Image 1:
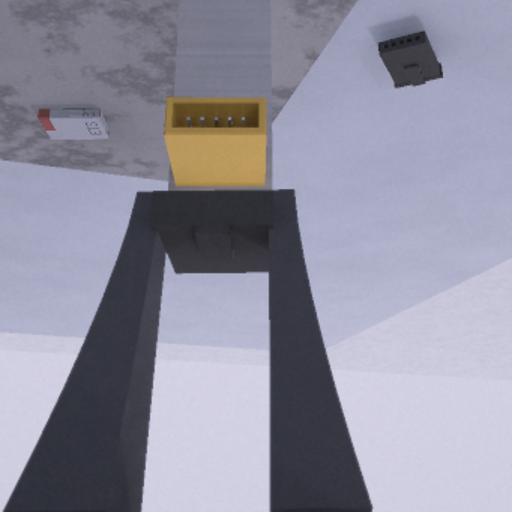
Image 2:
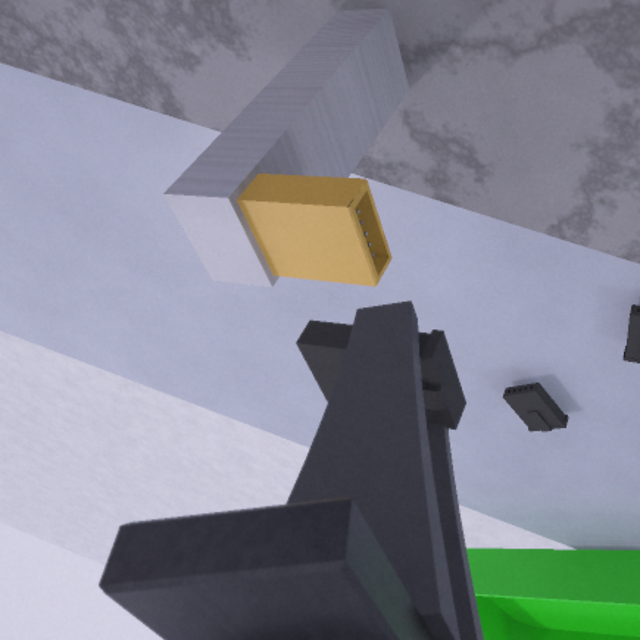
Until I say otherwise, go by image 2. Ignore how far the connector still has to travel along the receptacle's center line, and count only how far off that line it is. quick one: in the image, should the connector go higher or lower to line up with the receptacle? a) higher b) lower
a
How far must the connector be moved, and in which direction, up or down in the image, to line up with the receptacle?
26.6 mm up
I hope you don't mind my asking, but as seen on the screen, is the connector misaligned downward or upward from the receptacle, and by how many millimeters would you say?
Downward, 26.6 mm
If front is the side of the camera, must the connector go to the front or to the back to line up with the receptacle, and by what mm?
To the back, 20.9 mm.
